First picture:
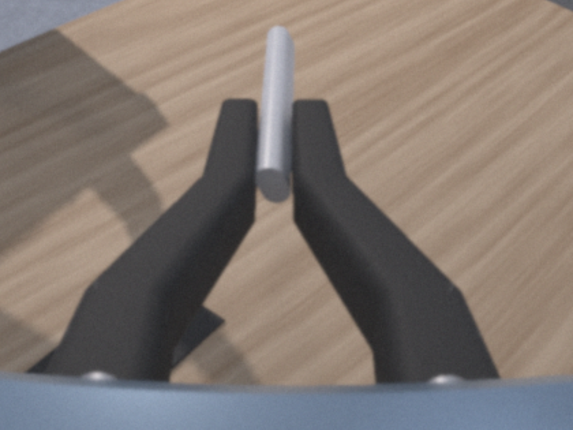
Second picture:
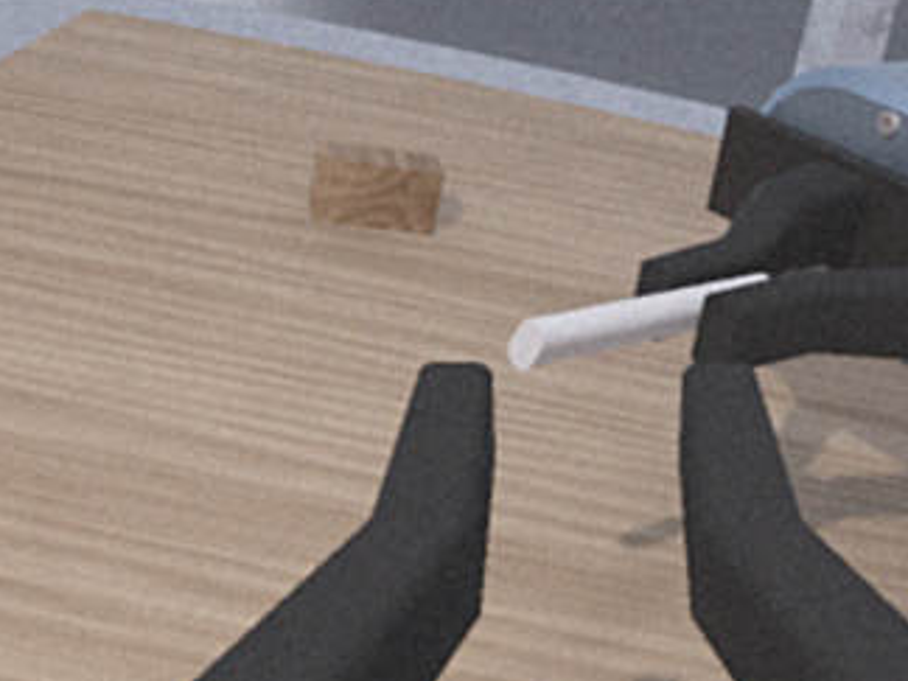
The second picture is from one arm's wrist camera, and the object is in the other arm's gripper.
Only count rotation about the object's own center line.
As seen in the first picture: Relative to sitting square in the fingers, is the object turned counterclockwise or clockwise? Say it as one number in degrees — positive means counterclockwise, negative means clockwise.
24.3

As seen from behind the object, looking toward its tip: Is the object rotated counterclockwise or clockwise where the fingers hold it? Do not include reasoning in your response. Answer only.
Counterclockwise

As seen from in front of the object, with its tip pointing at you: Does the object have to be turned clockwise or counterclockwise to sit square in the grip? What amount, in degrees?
Counterclockwise, 24.3°

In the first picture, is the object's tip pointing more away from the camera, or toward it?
Away

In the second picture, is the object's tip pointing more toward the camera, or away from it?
Toward

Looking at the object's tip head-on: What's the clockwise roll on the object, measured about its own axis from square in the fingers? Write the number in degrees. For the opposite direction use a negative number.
24.3
